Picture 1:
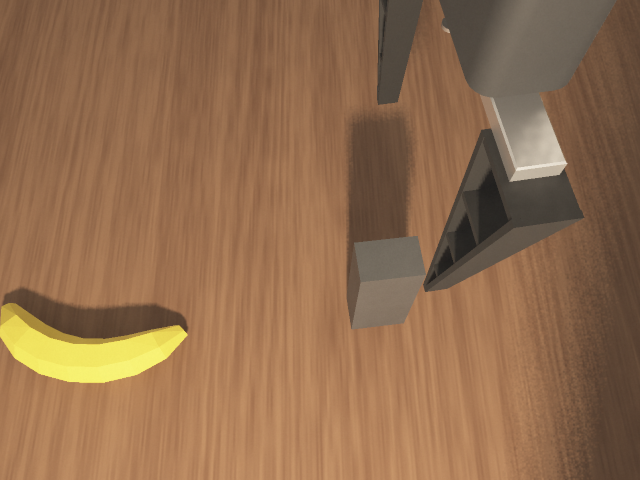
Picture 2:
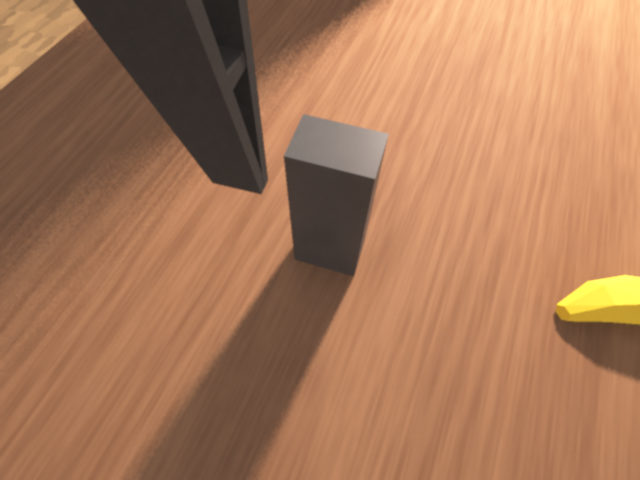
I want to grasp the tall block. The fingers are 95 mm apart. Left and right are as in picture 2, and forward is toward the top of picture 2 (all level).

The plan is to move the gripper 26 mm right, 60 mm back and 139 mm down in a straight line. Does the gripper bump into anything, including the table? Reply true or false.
true
